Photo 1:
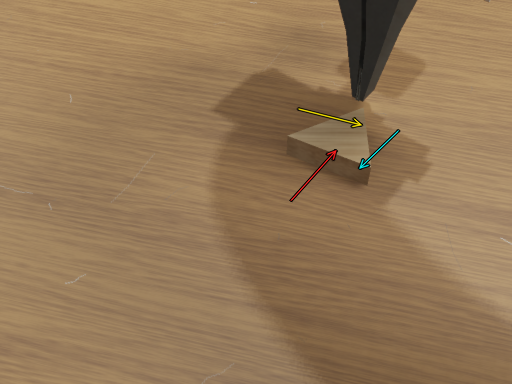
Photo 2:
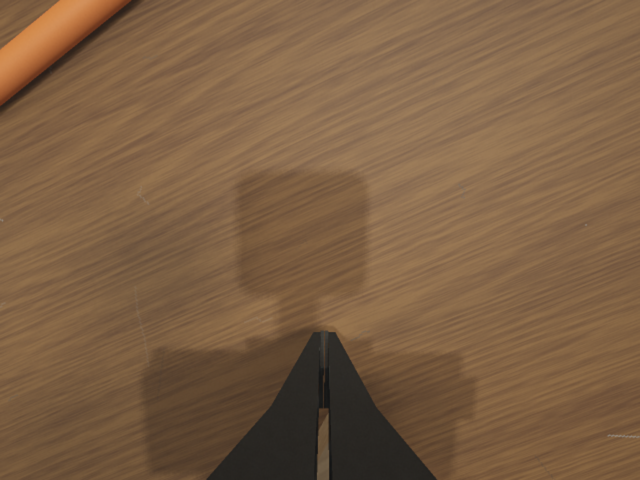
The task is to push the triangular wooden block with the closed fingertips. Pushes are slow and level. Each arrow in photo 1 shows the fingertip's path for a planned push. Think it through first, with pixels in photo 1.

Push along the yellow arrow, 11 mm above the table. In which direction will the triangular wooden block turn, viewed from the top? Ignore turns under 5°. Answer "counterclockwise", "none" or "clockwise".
Center of mass: [339, 145]
Path: [298, 109] to [360, 124]
Looking along the push, its line passes 19 mm left of the center of mass.
Pushing on the left turns it clockwise.
Answer: clockwise
